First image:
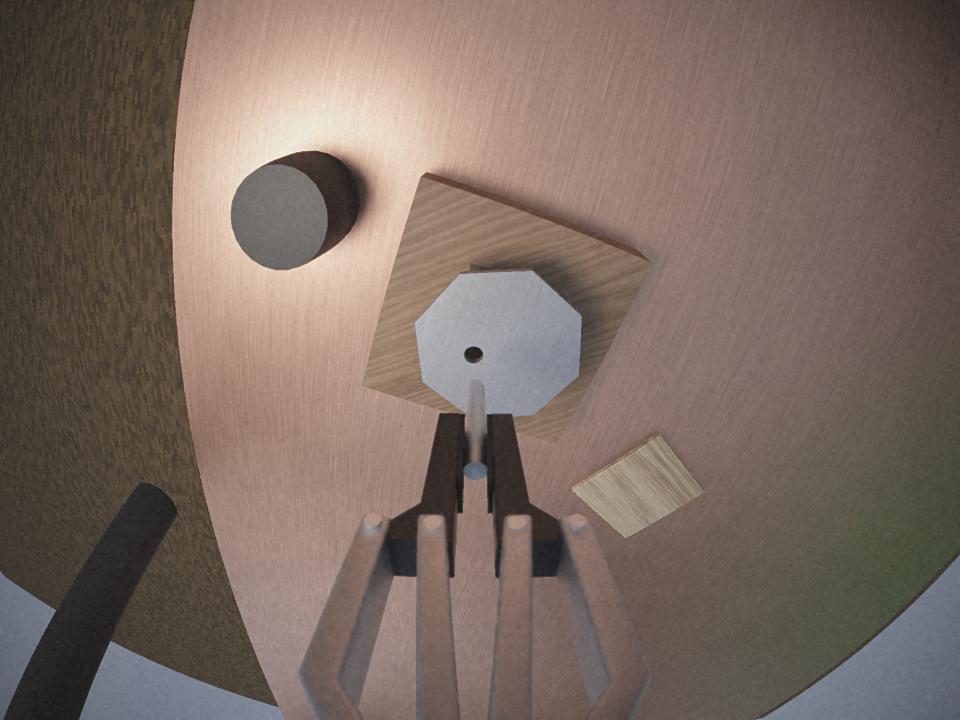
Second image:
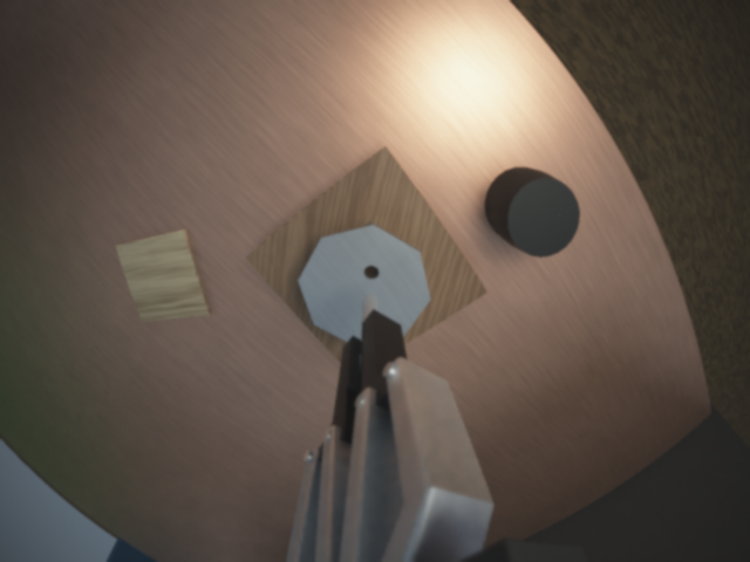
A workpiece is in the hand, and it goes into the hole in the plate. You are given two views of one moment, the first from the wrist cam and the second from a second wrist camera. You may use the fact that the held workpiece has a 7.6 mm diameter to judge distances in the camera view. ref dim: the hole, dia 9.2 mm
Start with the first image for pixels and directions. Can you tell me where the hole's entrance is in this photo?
(473, 355)
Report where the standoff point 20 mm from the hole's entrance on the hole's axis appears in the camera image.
(472, 376)
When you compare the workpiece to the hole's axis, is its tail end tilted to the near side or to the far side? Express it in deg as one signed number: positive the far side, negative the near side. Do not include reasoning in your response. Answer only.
-4
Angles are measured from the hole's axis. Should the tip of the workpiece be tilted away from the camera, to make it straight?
No
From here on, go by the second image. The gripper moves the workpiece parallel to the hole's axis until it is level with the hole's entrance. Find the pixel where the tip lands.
(372, 276)
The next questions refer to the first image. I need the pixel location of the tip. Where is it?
(476, 384)
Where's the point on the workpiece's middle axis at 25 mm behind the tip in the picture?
(475, 415)
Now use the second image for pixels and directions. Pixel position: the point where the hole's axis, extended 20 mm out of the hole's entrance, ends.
(369, 285)
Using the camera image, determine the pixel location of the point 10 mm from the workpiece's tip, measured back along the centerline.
(369, 306)
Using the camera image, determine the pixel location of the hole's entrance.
(371, 272)
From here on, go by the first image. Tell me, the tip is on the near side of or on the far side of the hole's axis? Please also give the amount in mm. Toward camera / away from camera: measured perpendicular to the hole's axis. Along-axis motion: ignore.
2 mm to the near side
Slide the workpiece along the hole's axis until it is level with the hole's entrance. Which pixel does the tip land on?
(477, 351)
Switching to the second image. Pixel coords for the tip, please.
(370, 297)
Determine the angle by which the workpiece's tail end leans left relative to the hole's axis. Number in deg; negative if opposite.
-2
